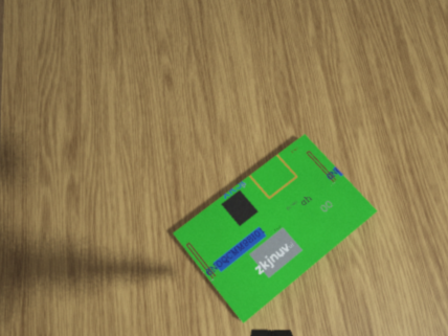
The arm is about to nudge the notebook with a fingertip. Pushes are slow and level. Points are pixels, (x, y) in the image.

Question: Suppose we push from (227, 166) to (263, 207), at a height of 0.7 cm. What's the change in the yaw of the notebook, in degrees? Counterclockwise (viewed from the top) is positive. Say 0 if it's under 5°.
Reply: 0
